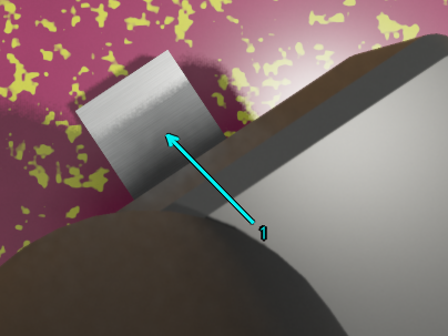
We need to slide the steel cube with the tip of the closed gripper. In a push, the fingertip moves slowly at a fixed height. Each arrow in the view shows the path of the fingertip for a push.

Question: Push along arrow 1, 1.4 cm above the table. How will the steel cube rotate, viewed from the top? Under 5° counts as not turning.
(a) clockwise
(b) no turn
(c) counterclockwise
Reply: b
